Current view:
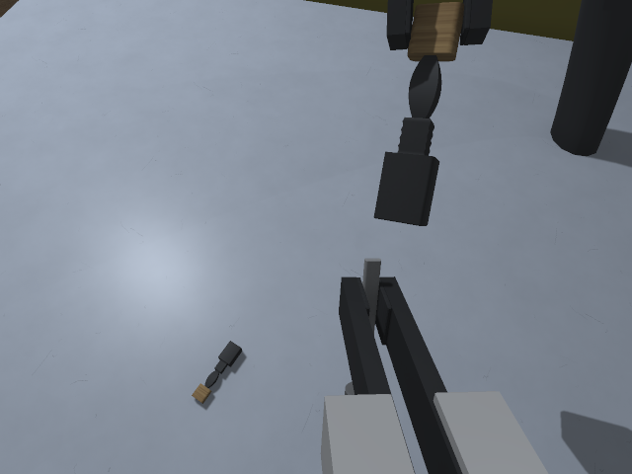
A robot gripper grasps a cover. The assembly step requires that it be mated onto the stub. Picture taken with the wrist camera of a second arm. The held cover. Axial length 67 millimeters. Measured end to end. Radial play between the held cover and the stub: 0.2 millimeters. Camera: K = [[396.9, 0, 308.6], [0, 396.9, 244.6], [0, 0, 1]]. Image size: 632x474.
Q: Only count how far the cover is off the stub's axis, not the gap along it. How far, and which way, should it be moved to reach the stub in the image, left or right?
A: 7.8 mm left
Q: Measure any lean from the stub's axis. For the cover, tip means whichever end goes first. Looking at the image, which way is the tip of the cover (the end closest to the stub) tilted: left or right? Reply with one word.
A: left
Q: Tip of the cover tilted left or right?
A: Left
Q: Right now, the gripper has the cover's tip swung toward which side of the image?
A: Left
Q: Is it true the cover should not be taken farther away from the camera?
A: Yes
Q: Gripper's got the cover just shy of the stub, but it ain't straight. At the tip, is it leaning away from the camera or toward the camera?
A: Toward
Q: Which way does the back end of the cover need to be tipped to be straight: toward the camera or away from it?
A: The back end needs to be tipped toward the camera.
